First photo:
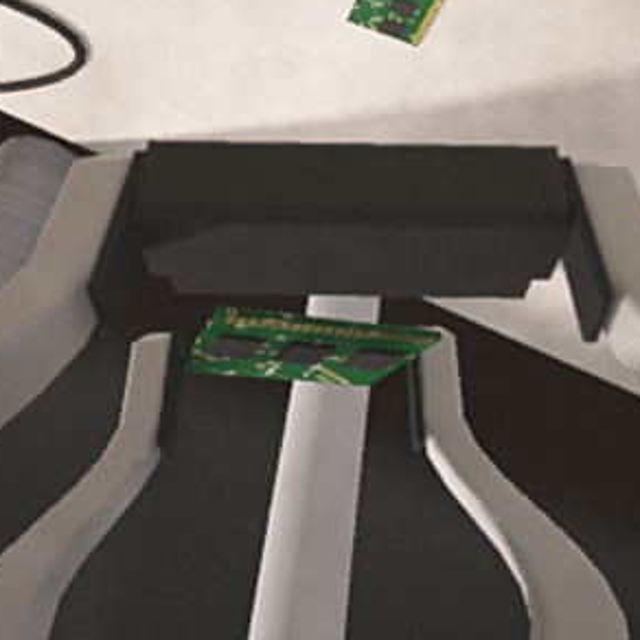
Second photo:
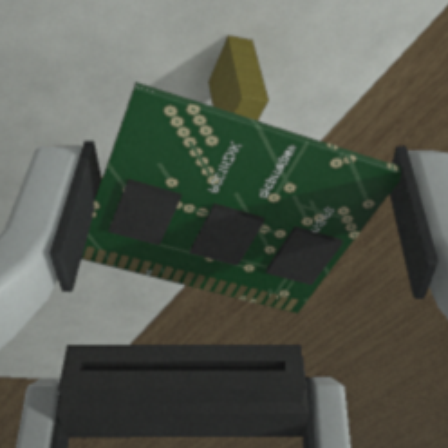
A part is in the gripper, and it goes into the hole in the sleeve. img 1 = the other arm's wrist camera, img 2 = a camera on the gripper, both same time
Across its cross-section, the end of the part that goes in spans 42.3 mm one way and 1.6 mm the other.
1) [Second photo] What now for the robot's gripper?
Swing the part's rear end 21° left and 3° to the near side, pivoting on its leading end. Turn it 2° counterclockwise, as seen from its rear end. Move the part 2.7 mm left and 2.5 mm to the near side. Then slide it straight in.
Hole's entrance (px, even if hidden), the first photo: x=350, y=266
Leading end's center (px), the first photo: x=336, y=323
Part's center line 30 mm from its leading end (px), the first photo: x=288, y=365
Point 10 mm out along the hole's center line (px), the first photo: x=350, y=296
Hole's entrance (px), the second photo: x=183, y=366
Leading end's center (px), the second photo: x=191, y=284
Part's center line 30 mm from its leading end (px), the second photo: x=254, y=169
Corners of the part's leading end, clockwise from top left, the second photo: x=77, y=251, x=295, y=306, x=296, y=313, x=75, y=259
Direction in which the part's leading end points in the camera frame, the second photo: [-0.36, 0.73, 0.58]
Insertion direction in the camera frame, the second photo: [-0.02, 0.72, 0.69]
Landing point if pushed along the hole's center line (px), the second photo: x=195, y=353
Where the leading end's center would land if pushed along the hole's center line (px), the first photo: x=335, y=249
